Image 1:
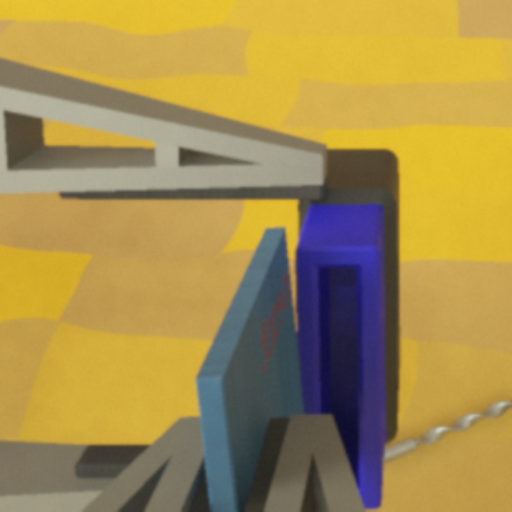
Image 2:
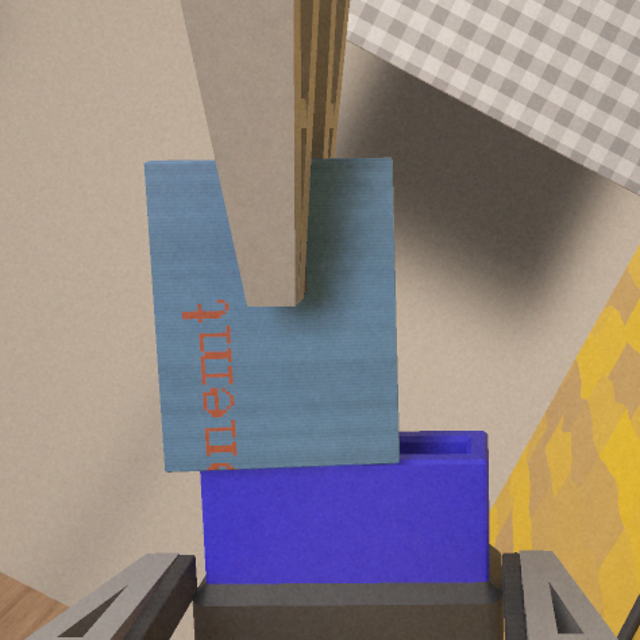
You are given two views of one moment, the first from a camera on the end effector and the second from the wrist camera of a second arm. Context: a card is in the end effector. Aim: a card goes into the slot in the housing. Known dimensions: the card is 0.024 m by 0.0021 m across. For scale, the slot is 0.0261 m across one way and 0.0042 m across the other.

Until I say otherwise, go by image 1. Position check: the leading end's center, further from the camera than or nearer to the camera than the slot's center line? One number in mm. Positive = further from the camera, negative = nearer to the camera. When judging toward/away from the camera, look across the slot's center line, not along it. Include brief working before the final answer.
Image 1: leading end at [286, 332], slot at [338, 382]
Image 2: leading end at [284, 464], slot at [349, 445]
Let g be the gap along the axis, d the offset away from image 1's camera, and s the offset to the right in image 1
s ≈ -6.7 mm
In image 1 it looks -4.3 mm out along the axis: 0.48 g + 0.87 d + 0.05 s = -4.3
In image 2 it looks -1.5 mm out along the axis: 0.93 g - 0.14 d + 0.34 s = -1.5
Solving: g = 0.1 mm, d = -4.6 mm
So: -4.6
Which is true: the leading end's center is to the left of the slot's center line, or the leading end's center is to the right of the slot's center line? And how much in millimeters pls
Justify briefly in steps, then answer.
Leading end at [286, 332], slot at [338, 382]
Gap along the axis ≈ 0.2 mm
Pushed straight in, it lands at [287, 331]
Its miss has a component of 61.4 px to the left
Scale that way ≈ 9.19 px/mm
Offset = 61.4 / 9.19 = 6.7 mm
So: left, 6.7 mm
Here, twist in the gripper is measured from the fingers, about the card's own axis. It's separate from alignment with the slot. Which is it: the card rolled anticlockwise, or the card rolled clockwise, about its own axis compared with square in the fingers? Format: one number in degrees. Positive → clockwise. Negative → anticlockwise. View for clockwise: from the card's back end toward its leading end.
-4
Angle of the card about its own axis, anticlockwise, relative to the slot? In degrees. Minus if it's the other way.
4
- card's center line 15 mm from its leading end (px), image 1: [263, 406]
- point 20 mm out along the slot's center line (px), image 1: [321, 496]
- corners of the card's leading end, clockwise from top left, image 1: [266, 227], [285, 226], [306, 434], [287, 435]
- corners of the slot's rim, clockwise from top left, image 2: [238, 438], [466, 437], [466, 451], [227, 453]
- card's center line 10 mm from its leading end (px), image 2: [280, 372]
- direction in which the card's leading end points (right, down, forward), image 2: [0.01, 0.99, 0.15]
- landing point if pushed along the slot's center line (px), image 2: [285, 466]
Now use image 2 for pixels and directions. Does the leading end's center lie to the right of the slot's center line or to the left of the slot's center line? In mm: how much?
left, 7.0 mm
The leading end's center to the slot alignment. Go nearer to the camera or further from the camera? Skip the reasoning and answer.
further
